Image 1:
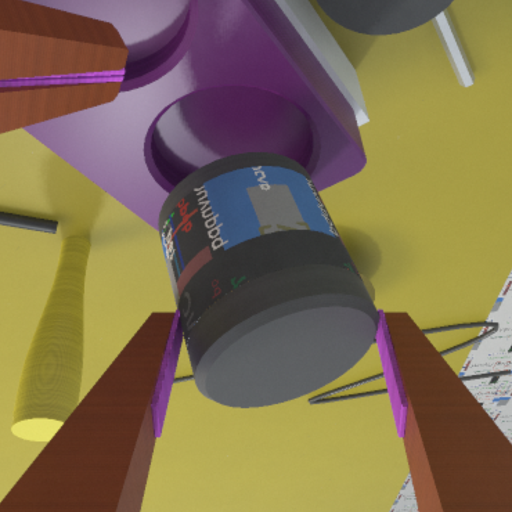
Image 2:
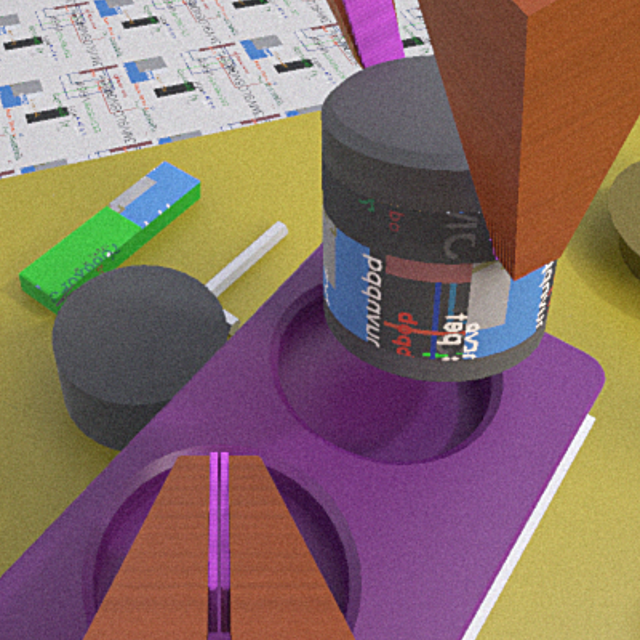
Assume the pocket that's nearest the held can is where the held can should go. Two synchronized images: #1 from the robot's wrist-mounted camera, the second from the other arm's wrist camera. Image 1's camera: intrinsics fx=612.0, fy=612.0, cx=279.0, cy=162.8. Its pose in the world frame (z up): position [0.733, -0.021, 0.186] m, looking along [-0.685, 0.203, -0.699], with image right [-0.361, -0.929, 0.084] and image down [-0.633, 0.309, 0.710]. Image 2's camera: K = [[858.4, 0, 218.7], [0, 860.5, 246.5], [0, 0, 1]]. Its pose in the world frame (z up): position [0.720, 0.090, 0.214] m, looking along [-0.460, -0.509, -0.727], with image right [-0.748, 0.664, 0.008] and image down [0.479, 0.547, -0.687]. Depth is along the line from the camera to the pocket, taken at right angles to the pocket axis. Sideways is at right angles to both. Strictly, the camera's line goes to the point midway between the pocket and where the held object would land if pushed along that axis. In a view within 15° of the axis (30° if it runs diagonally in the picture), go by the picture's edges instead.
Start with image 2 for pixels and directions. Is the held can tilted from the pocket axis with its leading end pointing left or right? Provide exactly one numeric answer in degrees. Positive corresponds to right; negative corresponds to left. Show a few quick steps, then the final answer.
Leading end at (431, 314)
30 mm back along its center line: (440, 198)
If it were straight, that would be at (460, 218)
The difference has a component of 24.2 px left
At about 5.14 px/mm, that's 24.2 / 5.14 = 4.7 mm
Its tail end leans asin(4.7 / 30) = 9° that way, so its leading end points right
So: 9
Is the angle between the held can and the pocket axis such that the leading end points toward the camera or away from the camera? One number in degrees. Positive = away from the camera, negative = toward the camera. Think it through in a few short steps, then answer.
Leading end at (431, 314)
30 mm back along its center line: (440, 198)
If it were straight, that would be at (460, 218)
The difference has a component of 17.2 px away from the camera
At about 3.37 px/mm, that's 17.2 / 3.37 = 5.1 mm
Its tail end leans asin(5.1 / 30) = 10° that way, so its leading end points toward the camera
So: -10
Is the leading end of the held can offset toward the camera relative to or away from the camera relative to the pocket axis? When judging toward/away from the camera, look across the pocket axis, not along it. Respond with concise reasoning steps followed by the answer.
Image 2: leading end at (431, 314), pocket at (384, 360)
Image 1: leading end at (236, 207), pocket at (233, 154)
Let g be the gap along the axis, d the offset away from image 2's camera, and s the offset to the right in image 2
s ≈ 7.3 mm
In image 2 it looks 12.7 mm out along the axis: 0.61 g + 0.79 d - 0.02 s = 12.7
In image 1 it looks 0.2 mm across the axis (right is positive): 0.77 d - 0.64 s = 0.2
Solving: g = 12.9 mm, d = 6.3 mm
So: Away
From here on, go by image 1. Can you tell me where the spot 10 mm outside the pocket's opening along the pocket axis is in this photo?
(234, 178)
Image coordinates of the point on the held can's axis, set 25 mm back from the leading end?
(260, 273)
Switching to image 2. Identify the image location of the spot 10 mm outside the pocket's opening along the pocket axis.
(391, 334)
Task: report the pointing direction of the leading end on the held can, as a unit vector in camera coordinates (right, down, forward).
[0.08, 0.82, 0.56]
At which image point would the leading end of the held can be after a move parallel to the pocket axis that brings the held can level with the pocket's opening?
(421, 349)
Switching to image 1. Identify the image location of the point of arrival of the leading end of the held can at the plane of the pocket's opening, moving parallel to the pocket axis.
(235, 175)
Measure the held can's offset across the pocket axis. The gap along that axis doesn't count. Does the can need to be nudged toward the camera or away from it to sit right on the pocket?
Toward it
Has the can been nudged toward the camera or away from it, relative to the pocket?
Away from it
